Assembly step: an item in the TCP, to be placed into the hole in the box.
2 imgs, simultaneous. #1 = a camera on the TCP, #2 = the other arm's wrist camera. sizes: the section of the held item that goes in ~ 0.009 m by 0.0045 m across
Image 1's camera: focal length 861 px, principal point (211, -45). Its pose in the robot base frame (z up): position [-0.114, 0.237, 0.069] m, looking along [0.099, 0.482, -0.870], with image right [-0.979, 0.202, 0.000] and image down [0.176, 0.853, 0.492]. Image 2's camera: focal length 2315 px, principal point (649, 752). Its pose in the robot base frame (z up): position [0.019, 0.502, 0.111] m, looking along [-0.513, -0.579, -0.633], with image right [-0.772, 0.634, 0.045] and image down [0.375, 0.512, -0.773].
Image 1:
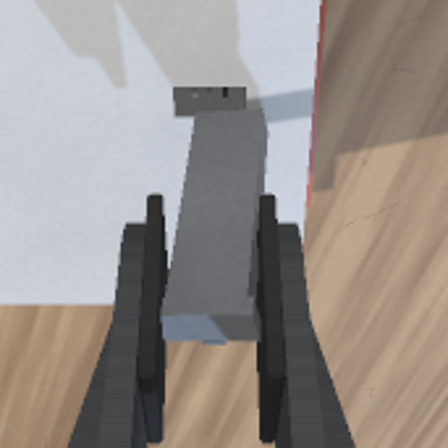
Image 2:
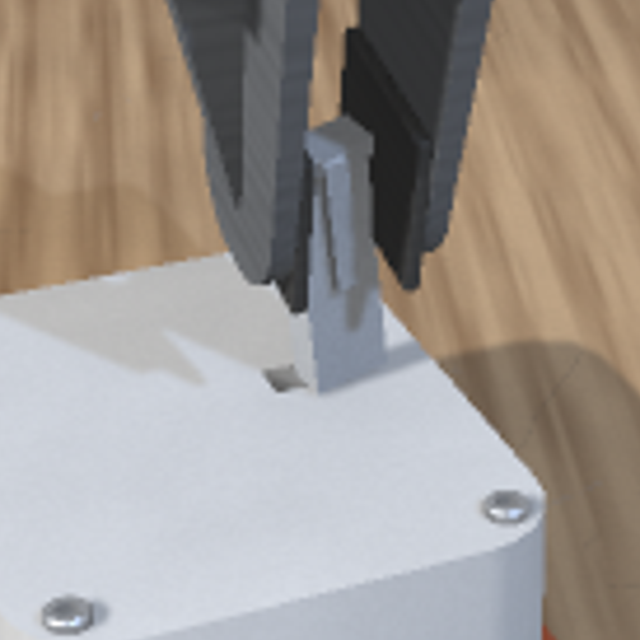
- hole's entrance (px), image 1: (209, 102)
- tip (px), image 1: (232, 120)
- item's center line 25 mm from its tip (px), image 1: (211, 292)
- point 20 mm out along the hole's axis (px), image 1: (209, 217)
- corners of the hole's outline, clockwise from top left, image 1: (173, 87), (246, 87), (245, 117), (174, 117)
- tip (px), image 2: (342, 370)
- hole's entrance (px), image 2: (309, 373)
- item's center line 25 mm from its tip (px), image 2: (319, 178)
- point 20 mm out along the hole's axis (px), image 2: (300, 206)
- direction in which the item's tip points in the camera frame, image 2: [-0.01, 0.66, 0.75]
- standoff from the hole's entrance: 1 mm
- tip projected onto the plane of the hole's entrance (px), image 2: (342, 377)
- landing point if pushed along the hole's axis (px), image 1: (232, 116)
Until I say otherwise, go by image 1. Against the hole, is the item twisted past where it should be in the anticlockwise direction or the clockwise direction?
anticlockwise
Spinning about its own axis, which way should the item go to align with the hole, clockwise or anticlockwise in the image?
It should go clockwise.
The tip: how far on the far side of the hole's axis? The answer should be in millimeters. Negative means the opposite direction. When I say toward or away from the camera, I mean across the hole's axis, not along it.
2
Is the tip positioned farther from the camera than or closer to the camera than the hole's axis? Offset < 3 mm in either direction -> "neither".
neither
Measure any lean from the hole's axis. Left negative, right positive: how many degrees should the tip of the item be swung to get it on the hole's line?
-6°
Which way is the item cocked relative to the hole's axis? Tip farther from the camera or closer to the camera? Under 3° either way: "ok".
closer
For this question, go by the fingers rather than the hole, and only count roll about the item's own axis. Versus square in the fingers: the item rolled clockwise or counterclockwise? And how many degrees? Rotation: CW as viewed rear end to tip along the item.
counterclockwise, 11°
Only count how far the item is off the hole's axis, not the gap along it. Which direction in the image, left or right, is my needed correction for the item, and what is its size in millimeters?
Left, 3 mm
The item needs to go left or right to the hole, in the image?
Left
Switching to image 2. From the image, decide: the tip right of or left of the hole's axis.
right
